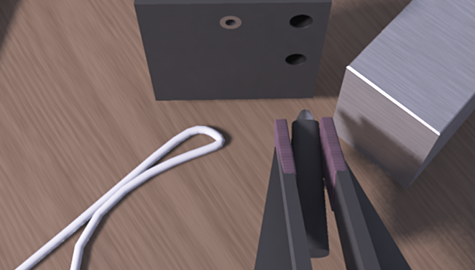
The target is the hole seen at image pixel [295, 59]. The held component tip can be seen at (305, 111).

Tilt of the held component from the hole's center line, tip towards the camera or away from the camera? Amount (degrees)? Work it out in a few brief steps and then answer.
If it were straight, the held component would be seen about 62° from end-on
It's seen about 61° from end-on
Its back end leans 62 - 61 = 1° towards the camera, so its tip points away from the camera
Final answer: away, 1 degree
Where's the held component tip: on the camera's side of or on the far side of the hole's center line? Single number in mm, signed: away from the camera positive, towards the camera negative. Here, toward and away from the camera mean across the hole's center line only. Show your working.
Tip at (305, 111), hole at (295, 59)
Gap along the axis ≈ 21.3 mm
Pushed straight in, it lands at (302, 71)
Its miss has a component of 12.0 px away from the camera
Scale that way ≈ 1.14 px/mm
Offset = 12.0 / 1.14 = 10.5 mm
Final answer: +10.5
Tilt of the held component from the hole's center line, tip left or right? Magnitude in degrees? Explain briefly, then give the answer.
Tip at (305, 111)
50 mm back along its center line: (307, 216)
If it were straight, that would be at (312, 216)
The difference has a component of 4.9 px left
At about 2.38 px/mm, that's 4.9 / 2.38 = 2.1 mm
Its back end leans asin(2.1 / 50) = 2° that way, so its tip points right
Final answer: right, 2 degrees
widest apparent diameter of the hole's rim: 20 px
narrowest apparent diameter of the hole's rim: 11 px
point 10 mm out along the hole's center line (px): (297, 78)
